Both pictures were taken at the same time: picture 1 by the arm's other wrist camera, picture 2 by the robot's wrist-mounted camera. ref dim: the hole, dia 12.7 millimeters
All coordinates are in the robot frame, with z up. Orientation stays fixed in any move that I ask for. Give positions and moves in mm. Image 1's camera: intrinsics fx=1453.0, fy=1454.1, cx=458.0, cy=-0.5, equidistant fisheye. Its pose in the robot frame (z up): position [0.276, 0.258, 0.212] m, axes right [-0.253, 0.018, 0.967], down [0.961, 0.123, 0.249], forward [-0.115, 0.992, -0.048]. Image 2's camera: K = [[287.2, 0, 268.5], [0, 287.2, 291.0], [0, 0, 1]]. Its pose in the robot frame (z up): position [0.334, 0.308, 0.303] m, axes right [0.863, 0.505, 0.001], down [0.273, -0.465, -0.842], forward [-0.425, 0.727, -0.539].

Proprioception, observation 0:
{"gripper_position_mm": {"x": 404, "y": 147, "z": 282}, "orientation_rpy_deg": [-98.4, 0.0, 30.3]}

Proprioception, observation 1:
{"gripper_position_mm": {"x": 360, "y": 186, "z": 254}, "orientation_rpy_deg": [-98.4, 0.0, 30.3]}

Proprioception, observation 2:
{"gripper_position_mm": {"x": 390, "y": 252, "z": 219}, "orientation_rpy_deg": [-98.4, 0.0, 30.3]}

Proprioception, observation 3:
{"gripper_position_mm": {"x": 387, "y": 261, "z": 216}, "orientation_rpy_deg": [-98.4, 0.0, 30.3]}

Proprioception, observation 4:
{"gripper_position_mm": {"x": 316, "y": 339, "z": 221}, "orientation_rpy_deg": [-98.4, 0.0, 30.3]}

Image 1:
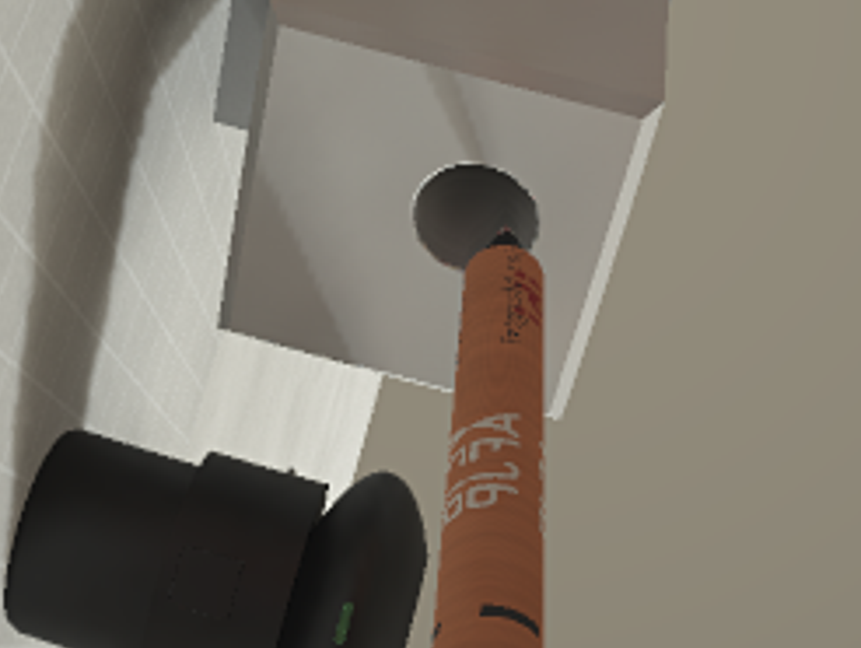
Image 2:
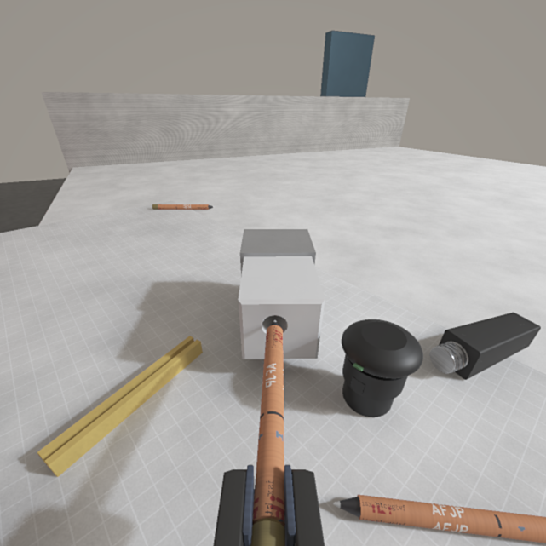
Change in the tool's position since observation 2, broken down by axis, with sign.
{"x": -74, "y": 87, "z": 2}
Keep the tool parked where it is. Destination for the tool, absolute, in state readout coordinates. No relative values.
{"x": 316, "y": 339, "z": 221}
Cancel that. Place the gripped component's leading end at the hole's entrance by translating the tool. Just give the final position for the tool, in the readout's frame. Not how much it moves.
{"x": 316, "y": 339, "z": 218}
